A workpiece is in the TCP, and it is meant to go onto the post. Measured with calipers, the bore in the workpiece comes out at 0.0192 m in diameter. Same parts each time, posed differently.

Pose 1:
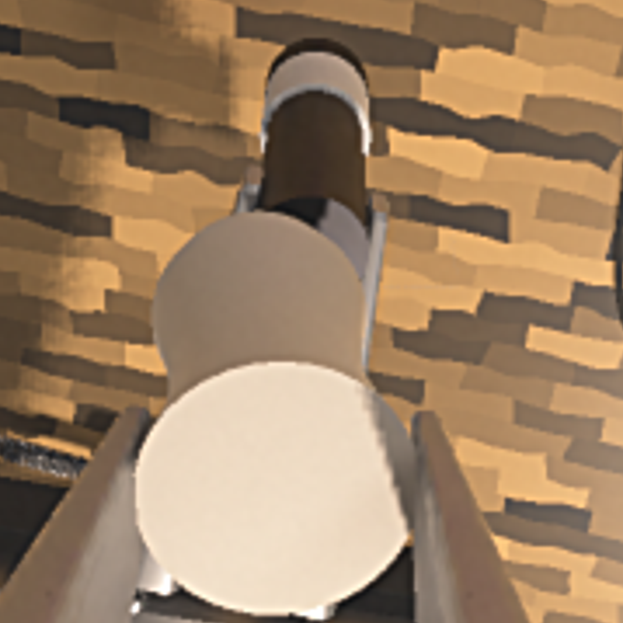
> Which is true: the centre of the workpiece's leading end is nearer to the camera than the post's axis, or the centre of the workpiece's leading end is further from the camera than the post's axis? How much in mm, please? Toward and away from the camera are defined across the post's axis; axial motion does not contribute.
2 mm further
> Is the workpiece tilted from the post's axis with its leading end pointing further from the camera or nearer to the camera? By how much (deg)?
7° further
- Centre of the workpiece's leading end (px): (258, 298)
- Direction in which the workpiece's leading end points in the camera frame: [-0.15, -0.42, 0.89]
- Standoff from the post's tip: 15 mm

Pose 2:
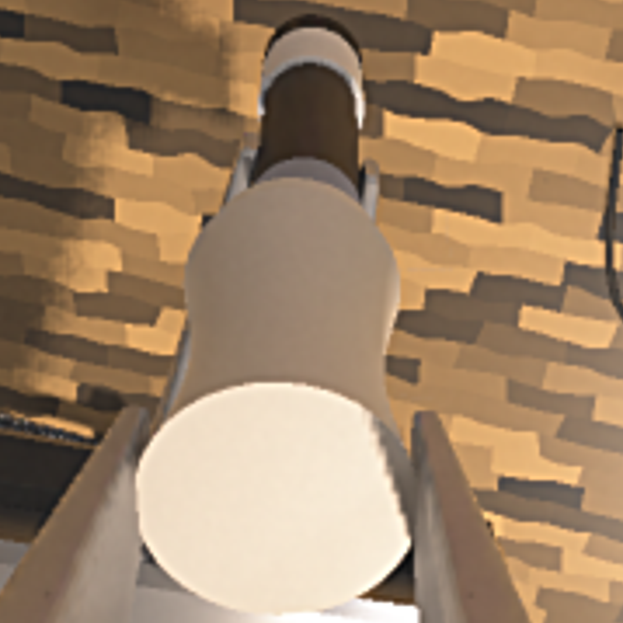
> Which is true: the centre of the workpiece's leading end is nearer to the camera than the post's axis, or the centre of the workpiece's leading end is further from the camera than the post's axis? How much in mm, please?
3 mm nearer
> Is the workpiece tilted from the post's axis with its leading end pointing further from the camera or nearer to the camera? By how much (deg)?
0°
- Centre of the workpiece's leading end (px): (294, 263)
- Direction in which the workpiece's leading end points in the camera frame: [-0.05, -0.53, 0.85]
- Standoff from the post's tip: 27 mm

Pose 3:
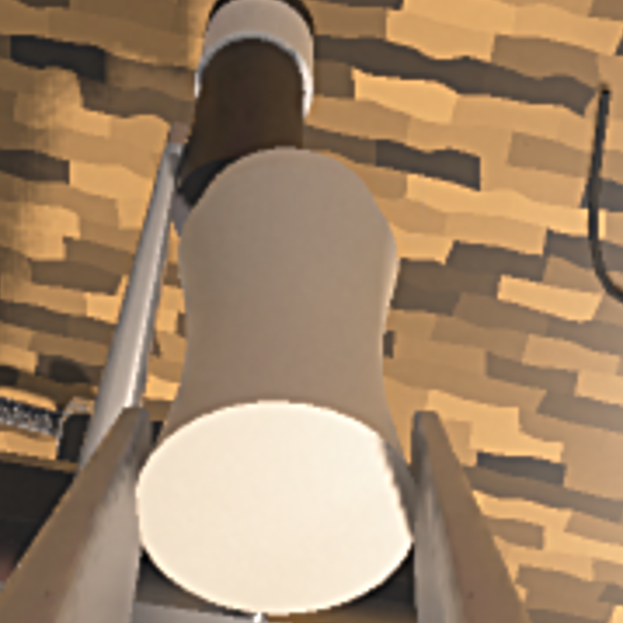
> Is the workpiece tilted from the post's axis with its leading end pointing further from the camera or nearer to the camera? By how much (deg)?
3° nearer
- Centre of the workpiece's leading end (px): (289, 232)
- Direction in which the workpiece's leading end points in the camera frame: [-0.06, -0.61, 0.79]
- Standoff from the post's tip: 5 mm

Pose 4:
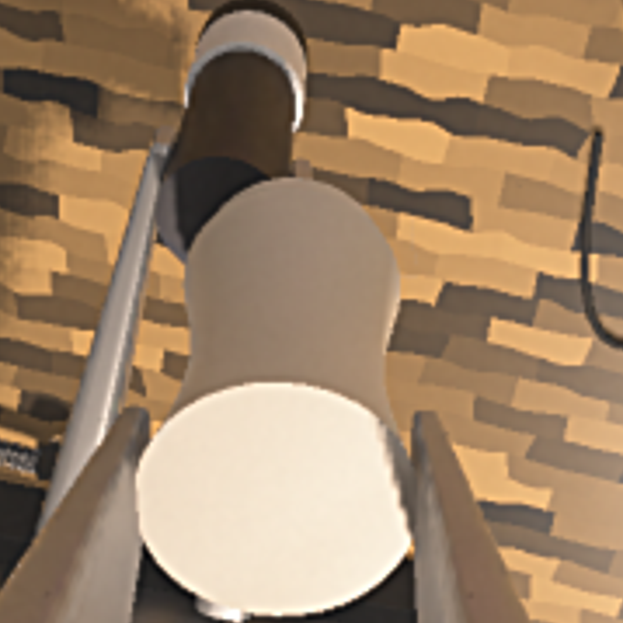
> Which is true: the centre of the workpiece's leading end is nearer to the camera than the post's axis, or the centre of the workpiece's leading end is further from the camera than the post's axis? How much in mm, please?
5 mm further
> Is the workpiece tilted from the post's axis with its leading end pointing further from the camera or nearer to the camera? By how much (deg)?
0°
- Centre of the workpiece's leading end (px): (294, 263)
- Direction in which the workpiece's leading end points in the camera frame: [-0.05, -0.53, 0.85]
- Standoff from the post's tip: 0 mm

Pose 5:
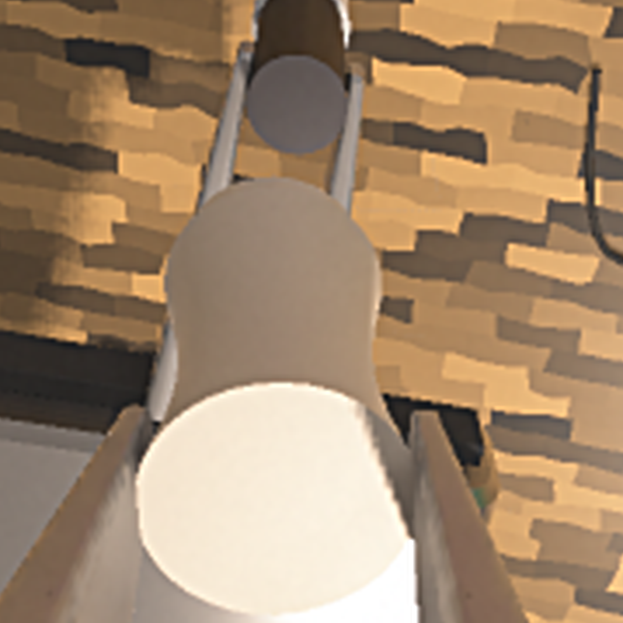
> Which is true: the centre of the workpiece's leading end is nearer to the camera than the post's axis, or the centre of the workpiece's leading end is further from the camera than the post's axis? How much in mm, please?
4 mm further
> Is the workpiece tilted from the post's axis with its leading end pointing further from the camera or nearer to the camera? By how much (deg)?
0°
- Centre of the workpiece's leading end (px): (273, 262)
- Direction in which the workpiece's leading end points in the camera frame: [-0.10, -0.53, 0.84]
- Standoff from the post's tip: 59 mm

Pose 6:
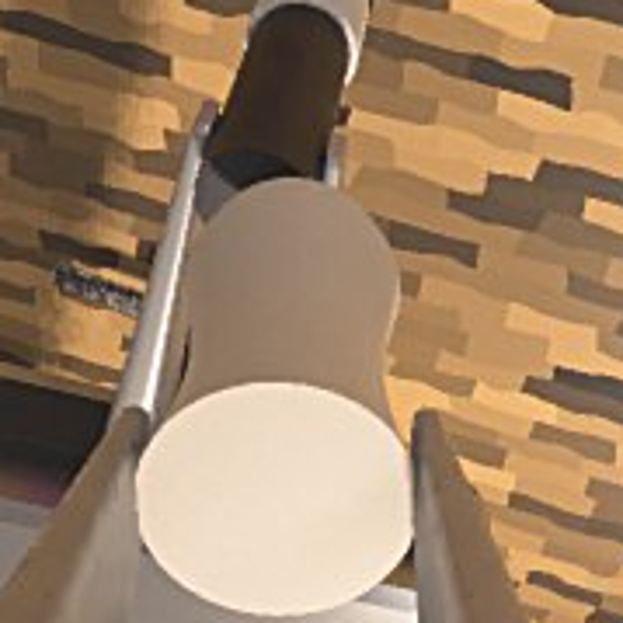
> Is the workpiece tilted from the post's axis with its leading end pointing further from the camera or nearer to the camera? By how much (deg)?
11° further
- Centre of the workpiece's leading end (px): (294, 263)
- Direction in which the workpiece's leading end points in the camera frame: [-0.05, -0.53, 0.85]
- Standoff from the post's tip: 14 mm

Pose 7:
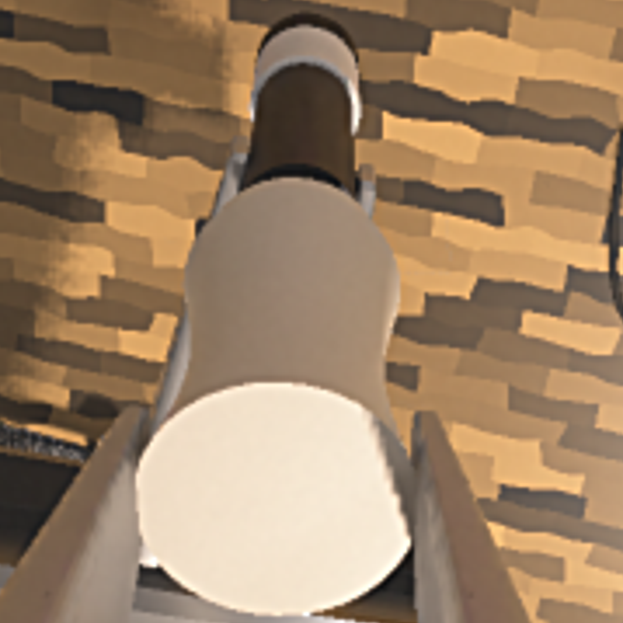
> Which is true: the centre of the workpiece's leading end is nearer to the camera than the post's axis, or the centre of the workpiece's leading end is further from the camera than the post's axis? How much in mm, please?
0 mm
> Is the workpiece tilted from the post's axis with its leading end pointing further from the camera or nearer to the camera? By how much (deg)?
0°
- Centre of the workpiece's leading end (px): (294, 263)
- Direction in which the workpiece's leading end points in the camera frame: [-0.05, -0.53, 0.85]
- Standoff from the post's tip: 16 mm

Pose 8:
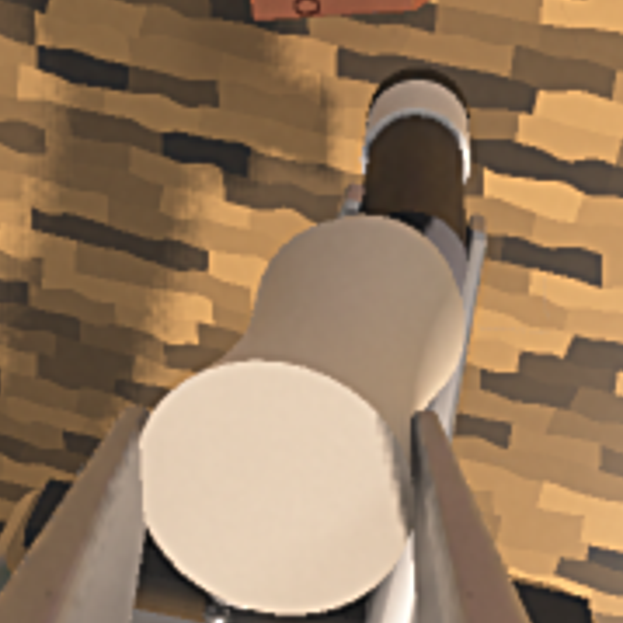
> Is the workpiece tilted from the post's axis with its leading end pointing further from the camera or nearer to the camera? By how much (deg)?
4° further
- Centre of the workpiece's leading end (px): (369, 302)
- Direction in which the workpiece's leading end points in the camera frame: [0.14, -0.42, 0.90]
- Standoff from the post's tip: 14 mm
